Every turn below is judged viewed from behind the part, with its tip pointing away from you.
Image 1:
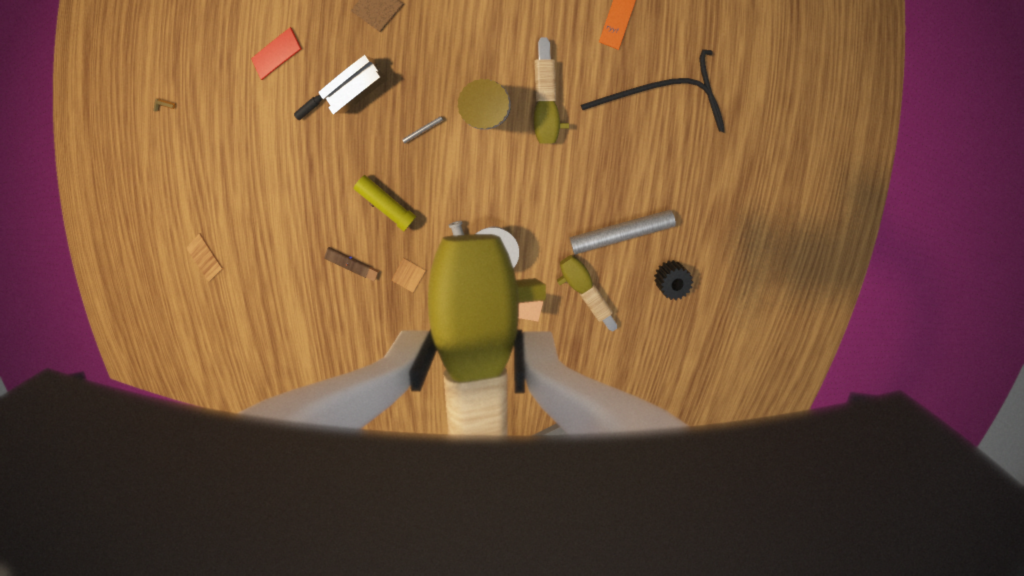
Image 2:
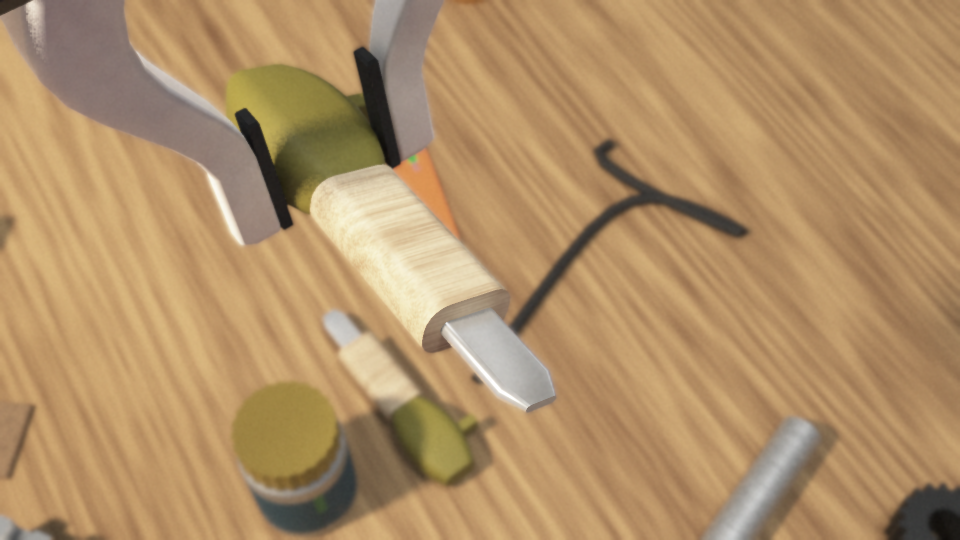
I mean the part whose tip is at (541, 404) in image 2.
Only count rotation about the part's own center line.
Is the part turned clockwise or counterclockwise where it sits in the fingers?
counterclockwise
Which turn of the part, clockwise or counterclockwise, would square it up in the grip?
clockwise
